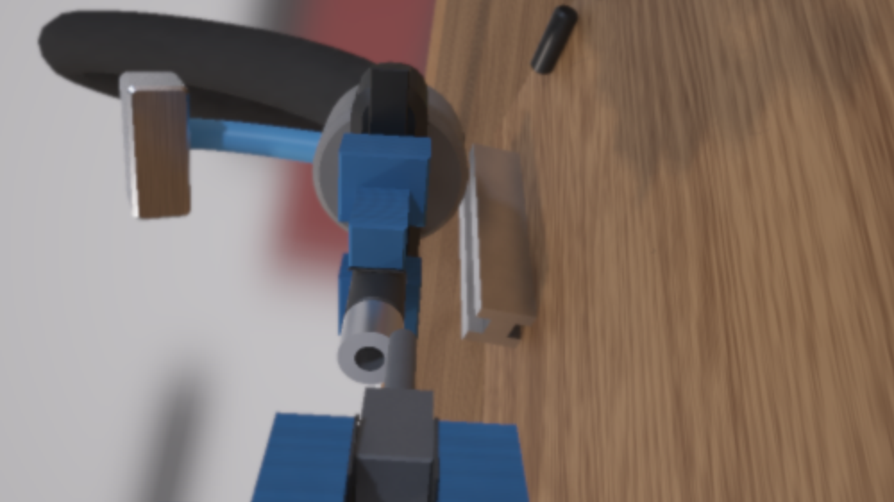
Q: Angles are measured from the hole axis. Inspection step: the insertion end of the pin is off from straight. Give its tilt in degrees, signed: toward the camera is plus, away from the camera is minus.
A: -5.8°
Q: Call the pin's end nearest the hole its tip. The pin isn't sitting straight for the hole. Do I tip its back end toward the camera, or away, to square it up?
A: Away
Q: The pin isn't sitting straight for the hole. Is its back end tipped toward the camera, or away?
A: Toward
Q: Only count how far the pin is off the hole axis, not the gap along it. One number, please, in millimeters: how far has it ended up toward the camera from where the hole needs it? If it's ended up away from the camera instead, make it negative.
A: +10 mm
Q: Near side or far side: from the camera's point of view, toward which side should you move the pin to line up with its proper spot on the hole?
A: Far side
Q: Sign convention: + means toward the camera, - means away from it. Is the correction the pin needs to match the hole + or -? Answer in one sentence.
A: The correction is -.
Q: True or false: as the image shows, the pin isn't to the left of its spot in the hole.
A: True
